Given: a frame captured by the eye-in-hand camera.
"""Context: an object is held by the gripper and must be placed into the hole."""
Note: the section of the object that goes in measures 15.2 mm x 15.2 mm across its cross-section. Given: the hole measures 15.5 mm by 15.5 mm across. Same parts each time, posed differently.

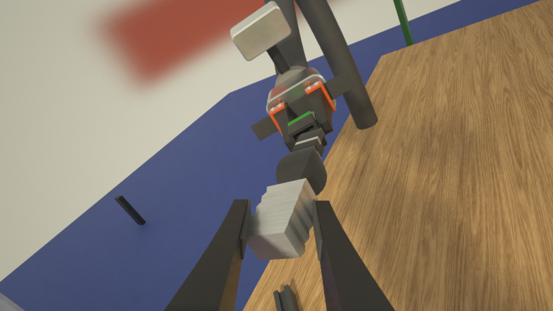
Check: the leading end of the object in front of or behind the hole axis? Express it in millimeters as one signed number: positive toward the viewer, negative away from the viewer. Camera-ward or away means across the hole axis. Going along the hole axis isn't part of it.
+1.3
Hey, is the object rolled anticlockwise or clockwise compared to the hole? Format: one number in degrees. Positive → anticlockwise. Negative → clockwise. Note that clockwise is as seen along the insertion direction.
-3.8
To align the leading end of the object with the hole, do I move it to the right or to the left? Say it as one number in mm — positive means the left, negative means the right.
+5.0
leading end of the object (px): (316, 140)
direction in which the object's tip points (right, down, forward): [0.33, -0.55, 0.77]

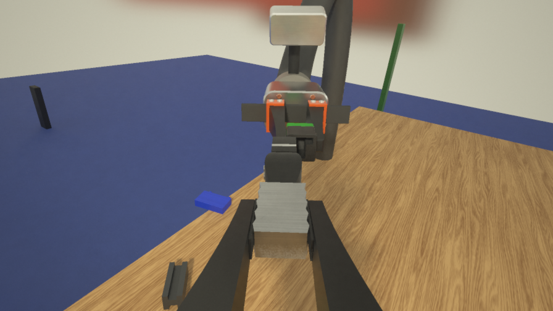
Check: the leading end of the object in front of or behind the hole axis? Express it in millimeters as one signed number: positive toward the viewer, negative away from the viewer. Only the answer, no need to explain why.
+3.9
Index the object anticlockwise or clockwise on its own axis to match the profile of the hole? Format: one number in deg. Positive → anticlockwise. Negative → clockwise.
-1.0
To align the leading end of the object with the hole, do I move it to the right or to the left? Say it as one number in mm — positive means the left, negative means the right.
-11.4
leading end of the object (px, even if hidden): (284, 146)
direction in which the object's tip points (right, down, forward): [0.05, -0.49, 0.87]

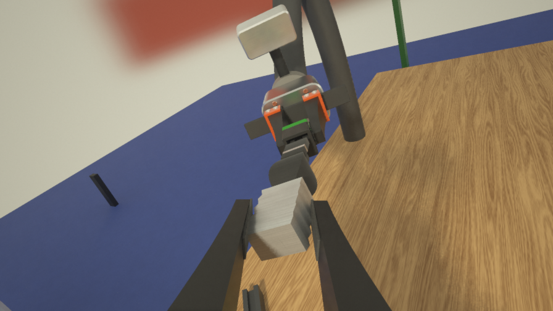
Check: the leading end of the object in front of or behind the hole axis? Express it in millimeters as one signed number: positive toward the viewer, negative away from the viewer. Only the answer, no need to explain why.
0.0
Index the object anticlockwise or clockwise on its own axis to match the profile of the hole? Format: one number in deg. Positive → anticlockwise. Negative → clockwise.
-4.3
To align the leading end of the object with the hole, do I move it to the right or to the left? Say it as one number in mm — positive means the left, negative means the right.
0.0
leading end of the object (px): (301, 150)
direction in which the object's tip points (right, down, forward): [0.21, -0.45, 0.87]

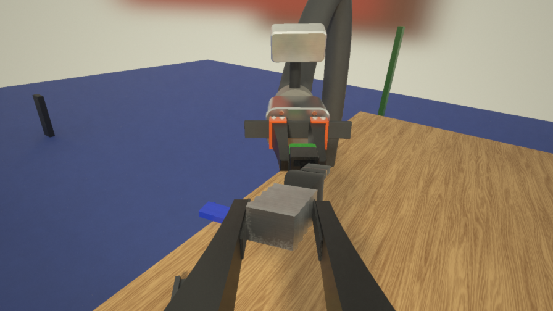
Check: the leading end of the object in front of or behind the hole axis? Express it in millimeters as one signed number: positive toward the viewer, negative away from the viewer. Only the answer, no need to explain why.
-2.5
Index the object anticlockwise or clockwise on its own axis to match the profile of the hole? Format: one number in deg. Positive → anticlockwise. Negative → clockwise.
0.0
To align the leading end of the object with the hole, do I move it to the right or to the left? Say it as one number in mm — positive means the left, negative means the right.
+8.9
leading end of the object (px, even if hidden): (318, 175)
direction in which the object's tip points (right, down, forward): [0.37, -0.18, 0.91]

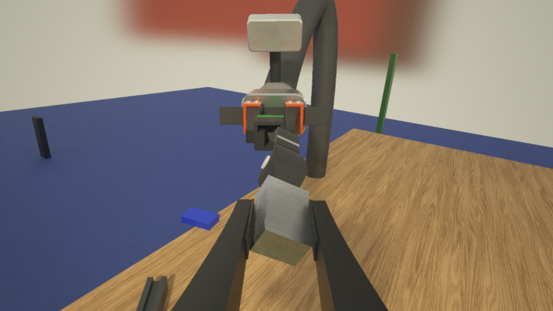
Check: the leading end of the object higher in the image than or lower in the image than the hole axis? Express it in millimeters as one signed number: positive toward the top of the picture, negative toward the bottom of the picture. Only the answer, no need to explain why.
-1.2
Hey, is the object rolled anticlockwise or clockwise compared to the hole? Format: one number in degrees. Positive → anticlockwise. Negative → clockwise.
-27.1
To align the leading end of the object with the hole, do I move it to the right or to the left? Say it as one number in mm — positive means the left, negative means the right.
+9.4
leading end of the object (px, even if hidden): (283, 139)
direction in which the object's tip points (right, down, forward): [0.04, -0.56, 0.83]

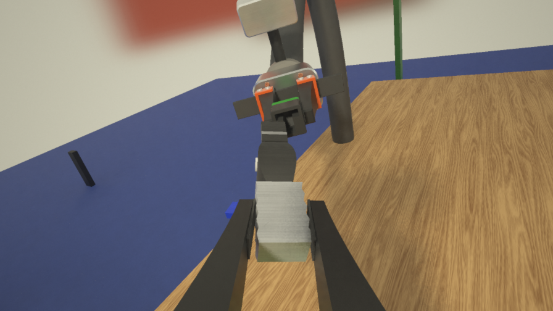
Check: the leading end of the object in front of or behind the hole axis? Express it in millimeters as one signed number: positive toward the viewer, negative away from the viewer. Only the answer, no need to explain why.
-4.4
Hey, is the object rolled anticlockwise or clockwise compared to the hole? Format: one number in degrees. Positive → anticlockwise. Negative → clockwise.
-19.8
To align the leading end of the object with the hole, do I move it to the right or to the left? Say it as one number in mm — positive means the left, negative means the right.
-10.8
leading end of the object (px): (272, 130)
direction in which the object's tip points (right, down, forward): [-0.06, -0.64, 0.77]

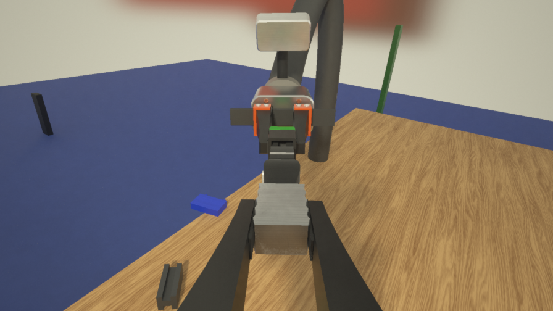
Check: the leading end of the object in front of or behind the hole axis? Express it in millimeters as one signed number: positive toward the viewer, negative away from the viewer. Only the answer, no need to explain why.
0.0
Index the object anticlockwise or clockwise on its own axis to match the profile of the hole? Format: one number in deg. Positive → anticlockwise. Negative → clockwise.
0.0
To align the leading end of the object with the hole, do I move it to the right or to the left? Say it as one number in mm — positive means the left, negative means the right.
0.0
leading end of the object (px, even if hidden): (281, 156)
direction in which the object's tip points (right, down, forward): [0.03, -0.38, 0.93]

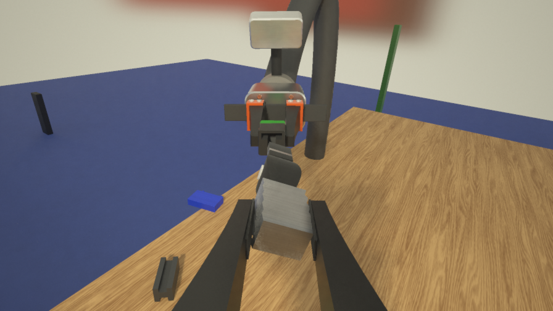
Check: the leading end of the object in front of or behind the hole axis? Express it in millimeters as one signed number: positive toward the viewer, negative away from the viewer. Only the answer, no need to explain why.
-0.4
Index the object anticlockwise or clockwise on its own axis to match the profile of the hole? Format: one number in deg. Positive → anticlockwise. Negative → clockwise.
+19.0
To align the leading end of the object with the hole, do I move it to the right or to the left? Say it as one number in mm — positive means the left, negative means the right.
+4.1
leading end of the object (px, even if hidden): (276, 154)
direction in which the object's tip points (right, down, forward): [-0.02, -0.40, 0.92]
